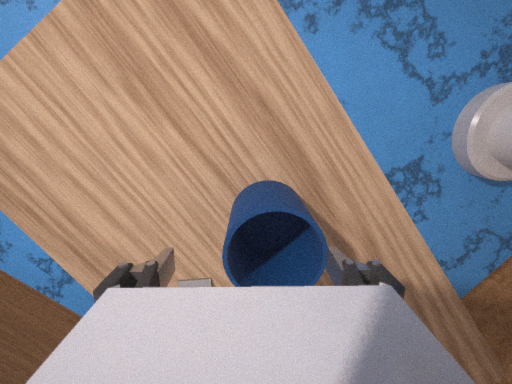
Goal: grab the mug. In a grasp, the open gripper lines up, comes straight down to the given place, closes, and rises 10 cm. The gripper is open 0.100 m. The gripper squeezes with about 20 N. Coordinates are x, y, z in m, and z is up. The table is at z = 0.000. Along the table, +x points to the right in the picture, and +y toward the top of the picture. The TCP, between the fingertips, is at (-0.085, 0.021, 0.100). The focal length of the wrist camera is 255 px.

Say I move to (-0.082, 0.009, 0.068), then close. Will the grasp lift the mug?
No

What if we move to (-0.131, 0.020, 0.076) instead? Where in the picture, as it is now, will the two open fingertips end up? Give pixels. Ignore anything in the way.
(121, 244) and (255, 243)

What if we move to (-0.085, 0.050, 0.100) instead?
(170, 217) and (329, 216)

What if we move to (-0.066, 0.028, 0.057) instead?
(211, 223) and (334, 223)

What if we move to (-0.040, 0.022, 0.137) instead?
(241, 293) and (431, 291)
